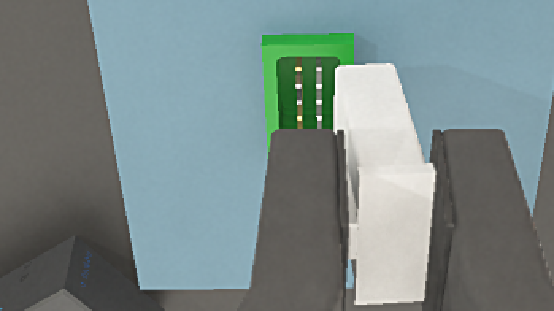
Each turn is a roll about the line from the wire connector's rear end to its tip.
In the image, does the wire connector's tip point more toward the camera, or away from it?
away
